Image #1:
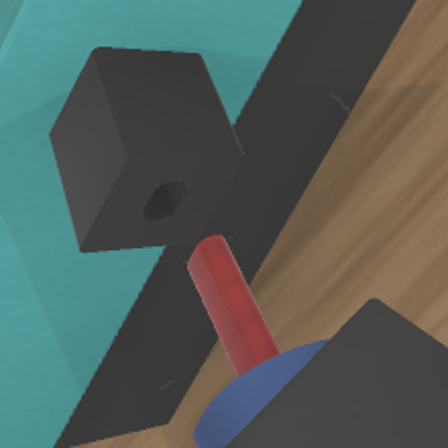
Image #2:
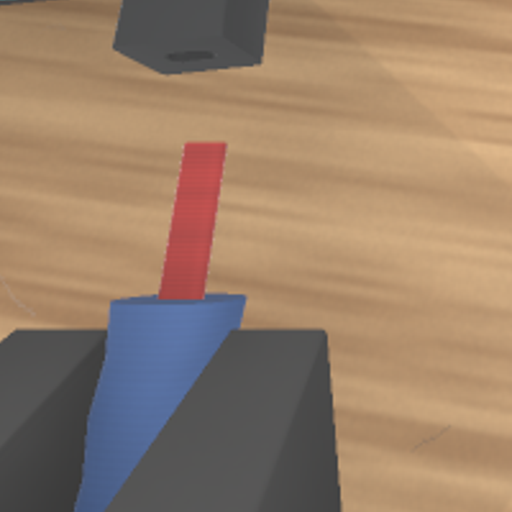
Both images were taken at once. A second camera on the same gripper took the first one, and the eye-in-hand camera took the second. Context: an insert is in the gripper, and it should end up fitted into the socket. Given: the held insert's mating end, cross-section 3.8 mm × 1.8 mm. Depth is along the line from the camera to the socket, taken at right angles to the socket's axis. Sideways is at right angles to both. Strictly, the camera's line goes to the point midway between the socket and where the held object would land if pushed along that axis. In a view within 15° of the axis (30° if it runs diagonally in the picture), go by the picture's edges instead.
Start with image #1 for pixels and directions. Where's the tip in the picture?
(205, 251)

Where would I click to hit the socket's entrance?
(165, 201)

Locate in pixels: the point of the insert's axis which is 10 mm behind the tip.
(256, 358)

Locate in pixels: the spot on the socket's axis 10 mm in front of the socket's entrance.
(197, 293)

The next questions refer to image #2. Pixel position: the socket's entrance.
(190, 56)

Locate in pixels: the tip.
(206, 142)

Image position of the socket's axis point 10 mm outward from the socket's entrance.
(173, 163)

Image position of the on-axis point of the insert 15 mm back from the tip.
(176, 328)

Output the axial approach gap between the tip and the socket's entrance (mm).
8.5

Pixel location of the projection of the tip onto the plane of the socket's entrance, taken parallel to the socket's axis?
(219, 52)

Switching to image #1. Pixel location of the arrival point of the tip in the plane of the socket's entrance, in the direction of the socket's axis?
(177, 175)

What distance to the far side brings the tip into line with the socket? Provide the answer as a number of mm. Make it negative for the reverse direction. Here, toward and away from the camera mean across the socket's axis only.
2.6

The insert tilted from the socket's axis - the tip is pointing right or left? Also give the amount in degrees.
4° left

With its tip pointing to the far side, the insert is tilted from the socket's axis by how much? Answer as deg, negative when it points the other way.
-8

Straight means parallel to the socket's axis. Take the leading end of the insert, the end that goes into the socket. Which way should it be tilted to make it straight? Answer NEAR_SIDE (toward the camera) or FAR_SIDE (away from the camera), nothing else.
FAR_SIDE

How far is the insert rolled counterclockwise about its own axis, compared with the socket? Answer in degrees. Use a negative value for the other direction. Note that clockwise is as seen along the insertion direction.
5
